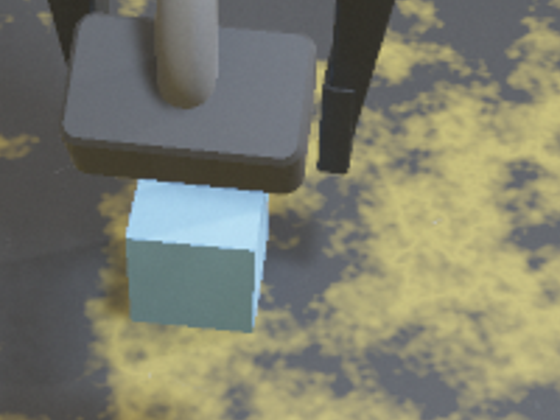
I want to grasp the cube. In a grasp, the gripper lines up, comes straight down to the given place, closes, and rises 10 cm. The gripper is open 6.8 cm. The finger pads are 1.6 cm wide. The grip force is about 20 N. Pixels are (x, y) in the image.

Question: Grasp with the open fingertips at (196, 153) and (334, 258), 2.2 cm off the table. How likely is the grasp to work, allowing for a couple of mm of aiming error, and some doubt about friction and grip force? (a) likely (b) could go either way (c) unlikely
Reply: c
